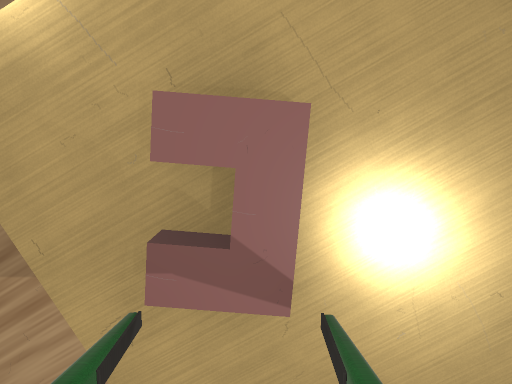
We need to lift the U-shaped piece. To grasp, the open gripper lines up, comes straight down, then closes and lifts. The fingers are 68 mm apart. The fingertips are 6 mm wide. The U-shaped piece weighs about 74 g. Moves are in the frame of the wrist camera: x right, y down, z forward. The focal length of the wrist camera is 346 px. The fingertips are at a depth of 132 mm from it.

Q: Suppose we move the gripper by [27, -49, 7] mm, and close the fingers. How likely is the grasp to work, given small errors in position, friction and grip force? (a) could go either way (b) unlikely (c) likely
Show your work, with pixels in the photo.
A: Open fingertips: [215, 189] and [386, 190]
Their height above the table: 15 mm
Way in: clear.
The fingers overlap it by 6 mm from their tips.
Width at the pads: 26 mm
Once gripped, the pads press on it about 10° from head-on.
Weight: about 74 g
Center of mass: [235, 204], 15 mm horizontally from the middle of where it's gripped
The pads can hold that.
Answer: c
